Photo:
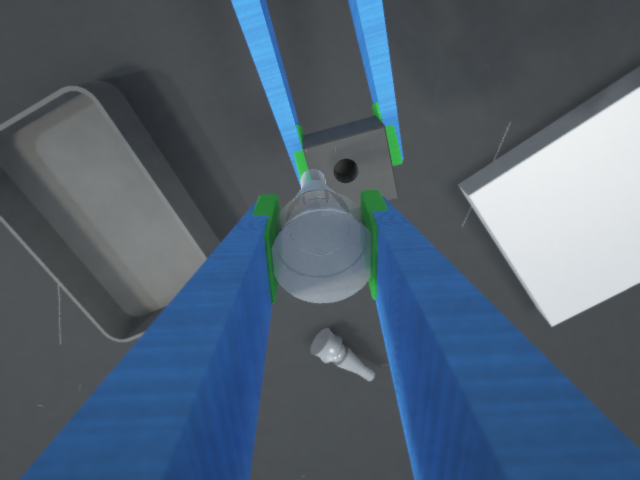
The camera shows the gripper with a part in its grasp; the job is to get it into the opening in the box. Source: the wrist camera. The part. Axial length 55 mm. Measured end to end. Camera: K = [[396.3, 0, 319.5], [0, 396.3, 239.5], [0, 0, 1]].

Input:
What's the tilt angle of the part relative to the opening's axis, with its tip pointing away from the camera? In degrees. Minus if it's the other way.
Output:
-1
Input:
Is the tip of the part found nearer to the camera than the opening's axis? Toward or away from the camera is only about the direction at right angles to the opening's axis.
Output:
yes
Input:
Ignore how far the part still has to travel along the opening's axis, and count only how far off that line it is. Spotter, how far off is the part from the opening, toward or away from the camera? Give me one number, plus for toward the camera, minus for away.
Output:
+1.7 mm
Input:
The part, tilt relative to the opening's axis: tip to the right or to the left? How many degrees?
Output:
2° left
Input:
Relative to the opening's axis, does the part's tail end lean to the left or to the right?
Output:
right
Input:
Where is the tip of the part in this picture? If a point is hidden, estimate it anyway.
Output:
(313, 180)
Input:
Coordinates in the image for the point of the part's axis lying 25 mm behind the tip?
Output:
(316, 208)
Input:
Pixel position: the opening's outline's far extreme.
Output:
(347, 183)
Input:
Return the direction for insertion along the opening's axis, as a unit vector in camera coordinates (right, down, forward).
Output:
[-0.02, -0.43, 0.90]
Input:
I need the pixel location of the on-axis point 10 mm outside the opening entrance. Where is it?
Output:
(348, 179)
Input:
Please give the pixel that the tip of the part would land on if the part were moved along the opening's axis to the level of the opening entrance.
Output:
(313, 171)
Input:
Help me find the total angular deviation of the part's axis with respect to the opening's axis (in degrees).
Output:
3
